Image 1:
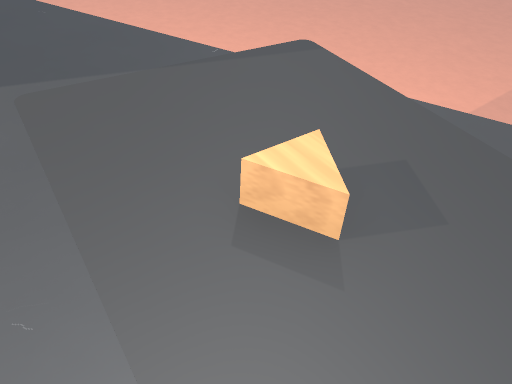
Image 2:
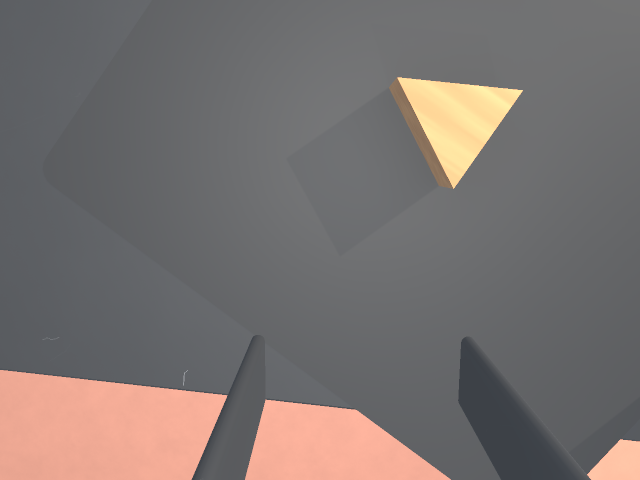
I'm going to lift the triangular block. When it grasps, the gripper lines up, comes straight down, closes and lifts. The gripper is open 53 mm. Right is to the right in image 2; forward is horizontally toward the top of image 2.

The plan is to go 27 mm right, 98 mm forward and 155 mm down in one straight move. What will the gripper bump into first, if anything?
The triangular block
